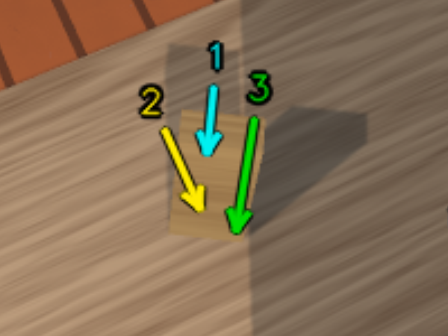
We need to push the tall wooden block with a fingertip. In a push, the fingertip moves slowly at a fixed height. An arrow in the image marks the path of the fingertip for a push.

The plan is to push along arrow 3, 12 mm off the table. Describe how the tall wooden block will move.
It slides, and turns clockwise by about 60° (seen from above).
